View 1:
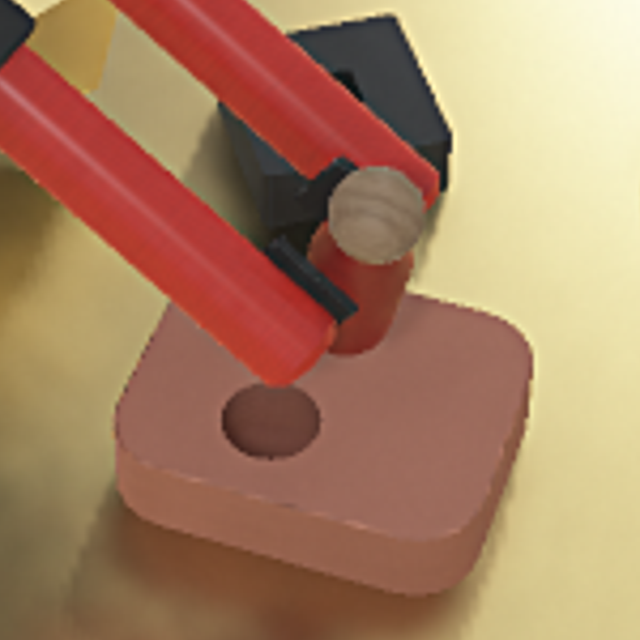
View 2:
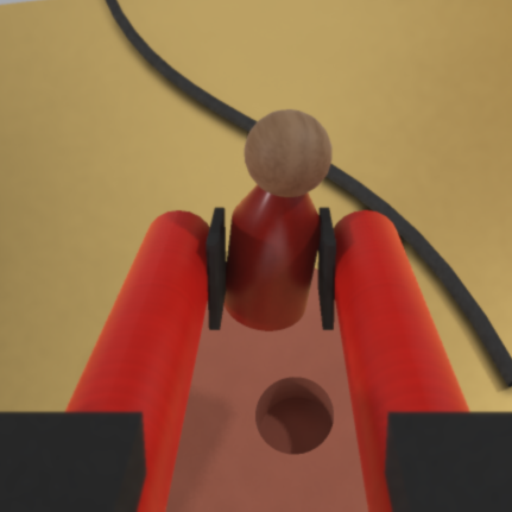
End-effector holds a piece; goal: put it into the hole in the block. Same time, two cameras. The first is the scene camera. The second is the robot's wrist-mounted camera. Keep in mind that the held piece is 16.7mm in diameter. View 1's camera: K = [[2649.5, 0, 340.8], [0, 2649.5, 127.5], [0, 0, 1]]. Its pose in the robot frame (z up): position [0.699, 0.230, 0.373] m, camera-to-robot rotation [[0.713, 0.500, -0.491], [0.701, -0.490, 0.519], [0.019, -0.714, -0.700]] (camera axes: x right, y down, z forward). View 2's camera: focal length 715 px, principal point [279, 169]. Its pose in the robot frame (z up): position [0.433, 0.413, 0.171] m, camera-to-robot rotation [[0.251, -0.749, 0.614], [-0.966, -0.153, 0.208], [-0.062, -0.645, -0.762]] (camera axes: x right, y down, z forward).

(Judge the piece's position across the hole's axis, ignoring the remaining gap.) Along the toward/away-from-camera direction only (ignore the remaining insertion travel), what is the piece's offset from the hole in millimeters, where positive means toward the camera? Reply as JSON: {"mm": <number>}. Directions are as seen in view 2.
{"mm": -11.5}
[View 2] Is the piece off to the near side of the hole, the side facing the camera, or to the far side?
far
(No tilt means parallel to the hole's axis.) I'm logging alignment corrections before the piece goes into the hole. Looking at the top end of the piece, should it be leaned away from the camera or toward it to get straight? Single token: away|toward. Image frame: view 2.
toward
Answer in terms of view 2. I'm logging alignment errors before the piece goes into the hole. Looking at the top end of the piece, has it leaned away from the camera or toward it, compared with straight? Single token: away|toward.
away
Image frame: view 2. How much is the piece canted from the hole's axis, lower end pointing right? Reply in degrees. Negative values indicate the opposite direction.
-12
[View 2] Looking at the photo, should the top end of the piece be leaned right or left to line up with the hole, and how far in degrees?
Left, 12°
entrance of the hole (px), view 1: [271, 420]
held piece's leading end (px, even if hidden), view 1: [342, 310]
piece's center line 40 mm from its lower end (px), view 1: [381, 201]
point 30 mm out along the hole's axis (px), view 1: [271, 304]
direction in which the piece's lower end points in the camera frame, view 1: [-0.15, 0.47, 0.87]
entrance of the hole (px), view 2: [294, 414]
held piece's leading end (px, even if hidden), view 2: [264, 301]
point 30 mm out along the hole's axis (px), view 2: [287, 353]
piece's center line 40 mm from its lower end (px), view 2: [291, 130]
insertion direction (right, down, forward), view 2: [0.06, 0.65, 0.76]
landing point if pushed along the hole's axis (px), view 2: [274, 367]
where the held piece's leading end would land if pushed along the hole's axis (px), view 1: [338, 428]
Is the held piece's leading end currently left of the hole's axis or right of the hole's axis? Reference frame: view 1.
right
